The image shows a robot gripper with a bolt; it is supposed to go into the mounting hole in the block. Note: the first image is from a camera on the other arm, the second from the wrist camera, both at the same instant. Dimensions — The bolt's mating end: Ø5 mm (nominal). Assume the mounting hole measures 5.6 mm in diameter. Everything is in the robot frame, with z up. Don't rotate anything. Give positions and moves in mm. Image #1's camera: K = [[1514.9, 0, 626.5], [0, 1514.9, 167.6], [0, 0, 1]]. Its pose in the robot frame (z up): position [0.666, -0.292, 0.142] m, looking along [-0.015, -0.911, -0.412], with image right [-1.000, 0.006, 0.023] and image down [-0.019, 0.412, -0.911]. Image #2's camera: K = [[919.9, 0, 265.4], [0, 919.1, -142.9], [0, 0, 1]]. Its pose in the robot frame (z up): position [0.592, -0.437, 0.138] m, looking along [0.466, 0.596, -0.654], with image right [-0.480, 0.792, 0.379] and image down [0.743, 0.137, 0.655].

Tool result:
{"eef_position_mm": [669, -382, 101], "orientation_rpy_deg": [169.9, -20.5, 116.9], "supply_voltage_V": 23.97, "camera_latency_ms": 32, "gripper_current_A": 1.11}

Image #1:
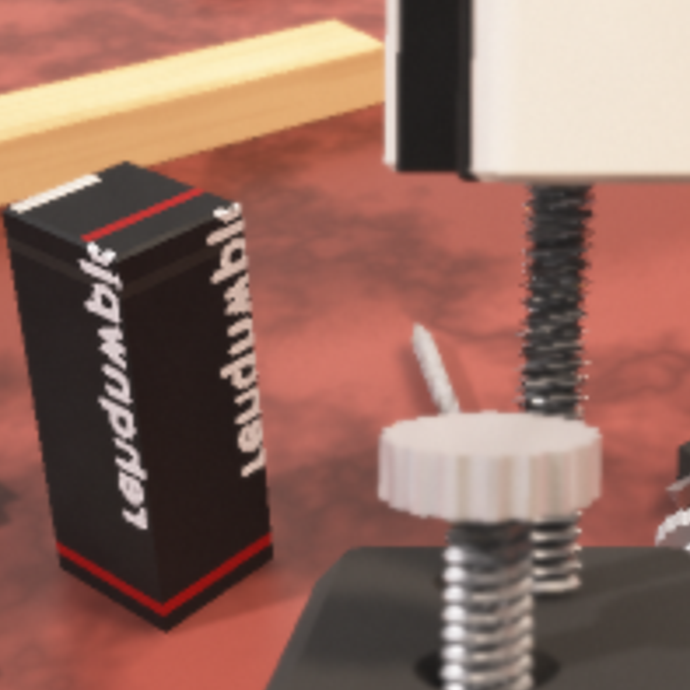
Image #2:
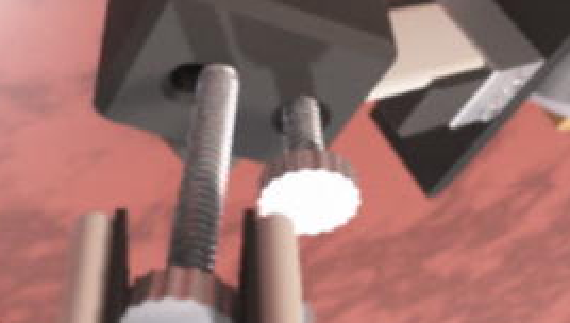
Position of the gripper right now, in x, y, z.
[669, -382, 101]
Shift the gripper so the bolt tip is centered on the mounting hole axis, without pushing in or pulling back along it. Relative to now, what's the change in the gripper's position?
[3, -2, -1]
